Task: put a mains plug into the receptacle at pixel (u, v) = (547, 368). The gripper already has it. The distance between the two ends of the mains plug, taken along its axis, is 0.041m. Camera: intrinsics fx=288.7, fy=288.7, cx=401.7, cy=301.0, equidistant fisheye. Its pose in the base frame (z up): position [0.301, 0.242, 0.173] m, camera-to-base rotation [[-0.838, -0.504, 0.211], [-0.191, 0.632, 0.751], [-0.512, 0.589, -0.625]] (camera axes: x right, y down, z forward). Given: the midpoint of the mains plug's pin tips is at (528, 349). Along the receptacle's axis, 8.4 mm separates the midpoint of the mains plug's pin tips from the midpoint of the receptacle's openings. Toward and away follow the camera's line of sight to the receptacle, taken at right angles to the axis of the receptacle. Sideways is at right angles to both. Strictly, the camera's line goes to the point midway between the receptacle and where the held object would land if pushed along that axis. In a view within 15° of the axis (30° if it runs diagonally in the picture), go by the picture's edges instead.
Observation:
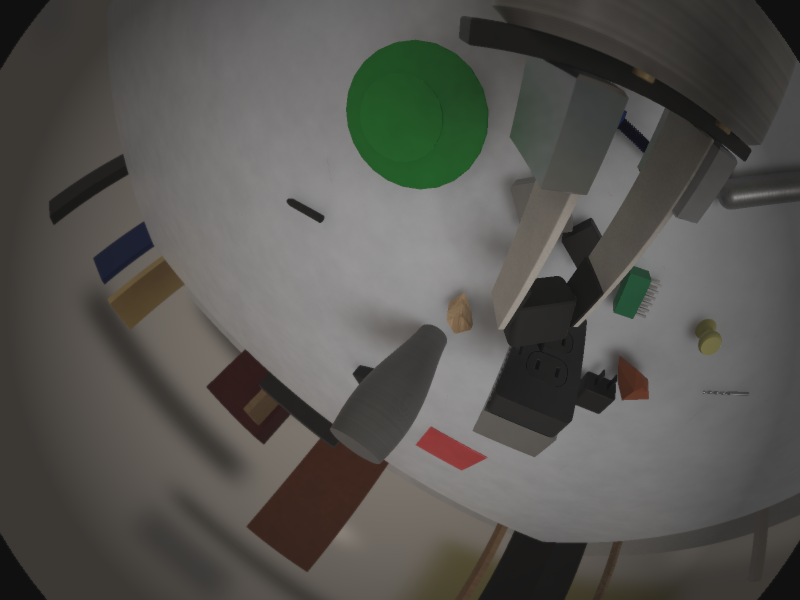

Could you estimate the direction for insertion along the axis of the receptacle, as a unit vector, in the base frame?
[-0.22, 0.98, 0.00]

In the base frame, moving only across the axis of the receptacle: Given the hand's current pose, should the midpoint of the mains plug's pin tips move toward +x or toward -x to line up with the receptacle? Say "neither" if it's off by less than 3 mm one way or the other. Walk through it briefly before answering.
Move to the right ≈ 14.9 mm, along [-0.96, -0.22, 0.19]
Move further from the camera ≈ 2.6 mm, along [-0.19, -0.04, -0.98]
x: 14.9 × -0.96 + 2.6 × -0.19 = -14.8 mm
Answer: -x

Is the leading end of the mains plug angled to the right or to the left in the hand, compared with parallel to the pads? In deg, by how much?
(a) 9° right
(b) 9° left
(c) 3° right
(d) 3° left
a

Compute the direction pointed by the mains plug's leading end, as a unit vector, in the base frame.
[-0.39, 0.92, -0.03]

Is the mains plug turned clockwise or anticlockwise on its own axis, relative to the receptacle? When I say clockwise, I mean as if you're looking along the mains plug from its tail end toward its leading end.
Anticlockwise

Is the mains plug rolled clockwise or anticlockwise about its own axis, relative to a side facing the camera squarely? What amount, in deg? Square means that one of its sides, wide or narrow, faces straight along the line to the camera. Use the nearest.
27° anticlockwise

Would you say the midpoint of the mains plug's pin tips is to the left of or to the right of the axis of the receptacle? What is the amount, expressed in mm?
14.9 mm left

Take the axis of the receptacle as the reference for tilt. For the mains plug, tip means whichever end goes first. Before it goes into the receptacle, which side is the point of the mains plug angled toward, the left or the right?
It's angled toward the right.

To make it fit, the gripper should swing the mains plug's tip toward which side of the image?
Left
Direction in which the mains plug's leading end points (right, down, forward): [0.16, 0.76, 0.63]
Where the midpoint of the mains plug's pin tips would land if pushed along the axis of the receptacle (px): (524, 358)
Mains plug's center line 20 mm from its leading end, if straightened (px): (541, 324)
